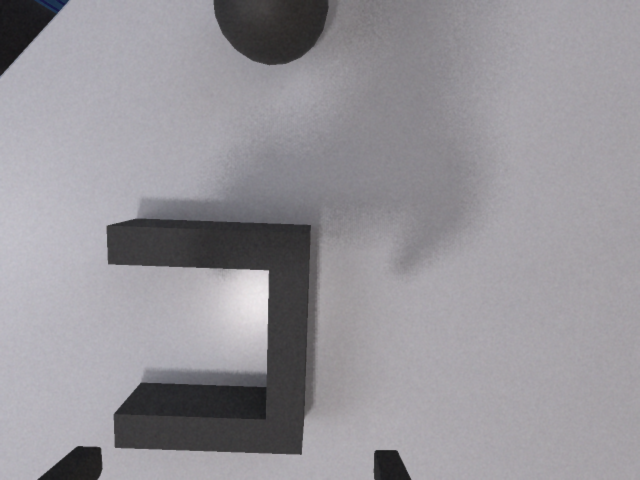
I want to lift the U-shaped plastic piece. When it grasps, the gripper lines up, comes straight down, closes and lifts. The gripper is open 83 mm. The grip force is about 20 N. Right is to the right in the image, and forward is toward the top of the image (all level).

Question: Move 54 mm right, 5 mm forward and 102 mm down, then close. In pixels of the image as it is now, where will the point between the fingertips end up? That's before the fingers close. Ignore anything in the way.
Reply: [374, 328]

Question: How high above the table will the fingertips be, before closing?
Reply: 14 mm

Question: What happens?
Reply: A finger hits the U-shaped plastic piece on the way in.

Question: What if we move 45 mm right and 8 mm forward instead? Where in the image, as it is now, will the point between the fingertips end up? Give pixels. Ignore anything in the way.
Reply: [384, 436]

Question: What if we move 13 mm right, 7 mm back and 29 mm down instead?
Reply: [287, 425]
